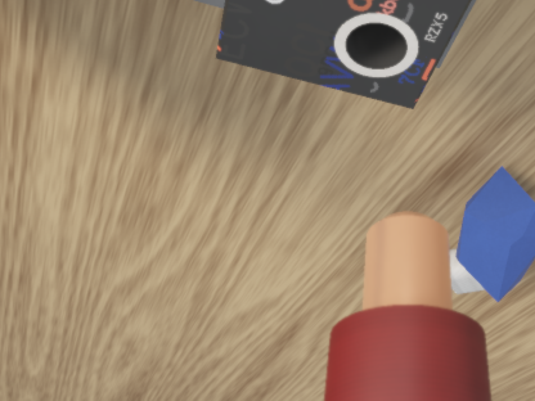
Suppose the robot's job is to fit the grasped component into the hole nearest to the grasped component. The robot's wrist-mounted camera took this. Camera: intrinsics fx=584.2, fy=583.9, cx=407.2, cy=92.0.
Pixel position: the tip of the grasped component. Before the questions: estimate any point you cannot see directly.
[407, 227]
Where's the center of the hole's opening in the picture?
[376, 46]
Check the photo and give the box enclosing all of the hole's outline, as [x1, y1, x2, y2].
[345, 22, 407, 69]
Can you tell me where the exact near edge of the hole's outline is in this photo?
[377, 22]
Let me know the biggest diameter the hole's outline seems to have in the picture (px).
62
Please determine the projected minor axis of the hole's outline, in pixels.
47
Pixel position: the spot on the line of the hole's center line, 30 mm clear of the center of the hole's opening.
[363, 195]
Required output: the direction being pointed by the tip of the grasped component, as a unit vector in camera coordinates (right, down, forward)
[0.00, -0.71, 0.70]
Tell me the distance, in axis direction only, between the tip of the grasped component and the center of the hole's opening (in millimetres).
34.8
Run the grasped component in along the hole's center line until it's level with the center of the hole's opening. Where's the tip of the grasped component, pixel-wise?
[411, 46]
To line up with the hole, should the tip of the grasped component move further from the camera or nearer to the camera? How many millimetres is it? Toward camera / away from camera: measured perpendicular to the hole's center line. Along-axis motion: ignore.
0.5 mm further
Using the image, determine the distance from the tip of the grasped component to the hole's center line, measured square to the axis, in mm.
6.0
